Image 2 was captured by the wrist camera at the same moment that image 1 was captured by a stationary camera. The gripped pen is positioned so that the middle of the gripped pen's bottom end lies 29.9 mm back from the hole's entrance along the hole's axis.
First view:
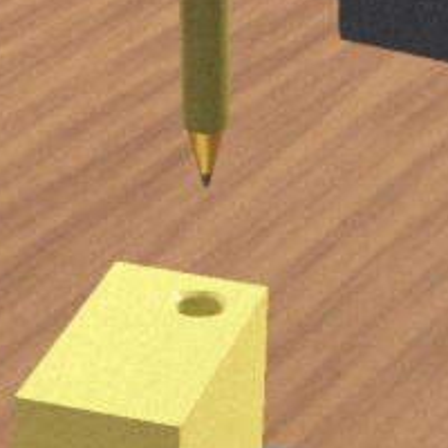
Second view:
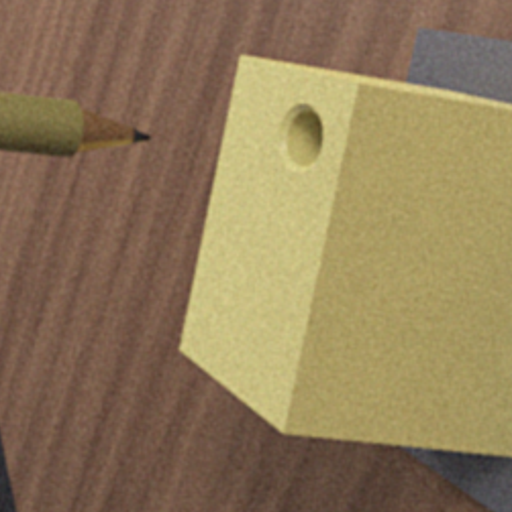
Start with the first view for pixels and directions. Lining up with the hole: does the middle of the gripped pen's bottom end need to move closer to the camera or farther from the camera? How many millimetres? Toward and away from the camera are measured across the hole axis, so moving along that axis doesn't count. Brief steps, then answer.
The first view: leading end at (206, 186), hole at (199, 303)
The second view: leading end at (149, 137), hole at (299, 137)
Let g be the gap along the axis, d the offset away from the first view's camera, and s the offset to the right in the first view
s ≈ 1.0 mm
In the first view it looks 24.1 mm out along the axis: 0.88 g + 0.48 d = 24.1
In the second view it looks 4.1 mm across the axis (down is positive): -0.98 d - 0.18 s = 4.1
Solving: g = 29.8 mm, d = -4.4 mm
Answer: farther, 4.4 mm
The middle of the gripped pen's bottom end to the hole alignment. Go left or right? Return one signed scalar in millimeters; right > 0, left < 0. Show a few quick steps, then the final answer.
Leading end at (206, 186), hole at (199, 303)
Gap along the axis ≈ 29.9 mm
Pushed straight in, it lands at (203, 313)
Its miss has a component of 4.5 px right
Scale that way ≈ 4.69 px/mm
Offset = 4.5 / 4.69 = 1.0 mm
Answer: -1.0
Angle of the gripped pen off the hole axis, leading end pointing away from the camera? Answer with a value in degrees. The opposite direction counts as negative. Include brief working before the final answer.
Leading end at (206, 186)
30 mm back along its center line: (204, 52)
If it were straight, that would be at (209, 50)
The difference has a component of 2.1 px closer to the camera
At about 2.0 px/mm, that's 2.1 / 2.0 = 1.0 mm
Its tail end leans asin(1.0 / 30) = 2° that way, so its leading end points farther from the camera
Answer: 2
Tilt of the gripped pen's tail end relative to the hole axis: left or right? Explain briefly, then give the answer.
Leading end at (206, 186)
30 mm back along its center line: (204, 52)
If it were straight, that would be at (209, 50)
The difference has a component of 4.2 px left
At about 5.01 px/mm, that's 4.2 / 5.01 = 0.8 mm
Its tail end leans asin(0.8 / 30) = 2° that way, so its leading end points right
Answer: left
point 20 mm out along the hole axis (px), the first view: (201, 219)
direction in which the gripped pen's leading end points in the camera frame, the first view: [-0.03, 0.82, 0.58]
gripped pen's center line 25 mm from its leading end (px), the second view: (11, 122)
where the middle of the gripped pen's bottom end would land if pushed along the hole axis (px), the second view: (303, 161)
